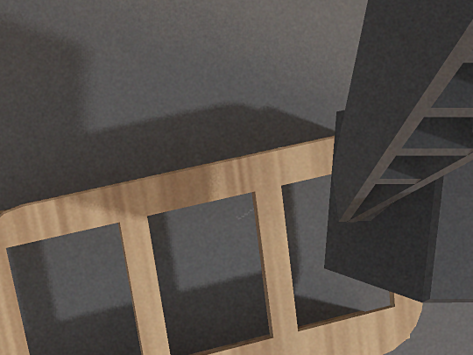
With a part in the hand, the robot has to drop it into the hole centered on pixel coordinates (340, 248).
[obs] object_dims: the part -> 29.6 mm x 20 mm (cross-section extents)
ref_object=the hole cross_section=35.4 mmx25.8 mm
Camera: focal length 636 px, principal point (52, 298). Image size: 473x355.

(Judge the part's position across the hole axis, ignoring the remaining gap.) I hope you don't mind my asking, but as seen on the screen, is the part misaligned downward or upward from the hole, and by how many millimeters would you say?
Upward, 12.9 mm

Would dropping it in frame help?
Yes

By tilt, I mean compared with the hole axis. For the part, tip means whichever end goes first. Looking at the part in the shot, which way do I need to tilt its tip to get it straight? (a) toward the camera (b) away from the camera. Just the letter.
a

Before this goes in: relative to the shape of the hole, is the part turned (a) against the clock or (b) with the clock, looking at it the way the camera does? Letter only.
b

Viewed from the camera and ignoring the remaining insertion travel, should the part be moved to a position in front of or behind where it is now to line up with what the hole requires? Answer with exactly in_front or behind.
behind

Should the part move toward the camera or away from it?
away

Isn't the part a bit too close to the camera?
Yes
